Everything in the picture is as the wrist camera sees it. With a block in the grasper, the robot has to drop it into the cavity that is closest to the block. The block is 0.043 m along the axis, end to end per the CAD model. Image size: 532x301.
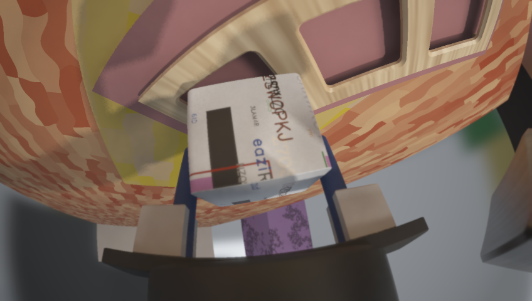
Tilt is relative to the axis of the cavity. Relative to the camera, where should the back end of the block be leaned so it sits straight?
Toward the camera
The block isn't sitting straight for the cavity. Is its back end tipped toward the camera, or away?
Away
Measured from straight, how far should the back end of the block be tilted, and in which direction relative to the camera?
2°, toward the camera
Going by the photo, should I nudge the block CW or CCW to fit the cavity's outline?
Nudge it 31° CCW.
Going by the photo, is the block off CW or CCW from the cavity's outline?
It's off 31° CW.
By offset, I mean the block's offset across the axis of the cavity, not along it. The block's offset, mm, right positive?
3.4 mm
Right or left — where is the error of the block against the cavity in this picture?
Right
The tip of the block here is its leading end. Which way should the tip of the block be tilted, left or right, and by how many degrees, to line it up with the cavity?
Right, 3 degrees
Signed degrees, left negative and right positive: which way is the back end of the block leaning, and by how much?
+3°
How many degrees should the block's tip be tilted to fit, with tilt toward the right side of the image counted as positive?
3°
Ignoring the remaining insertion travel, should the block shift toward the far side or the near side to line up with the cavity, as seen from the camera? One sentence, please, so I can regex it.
It should shift toward the far side.
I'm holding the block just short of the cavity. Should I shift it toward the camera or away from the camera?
I should shift it away from the camera.
